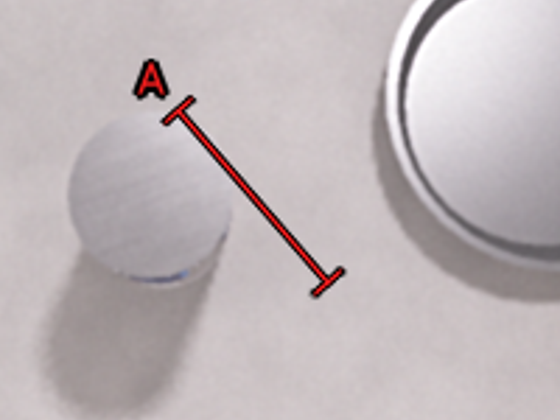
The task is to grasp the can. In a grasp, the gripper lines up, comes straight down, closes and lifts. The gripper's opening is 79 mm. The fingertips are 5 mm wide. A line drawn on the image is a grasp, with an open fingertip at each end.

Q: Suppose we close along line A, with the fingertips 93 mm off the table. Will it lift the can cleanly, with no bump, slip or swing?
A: No.
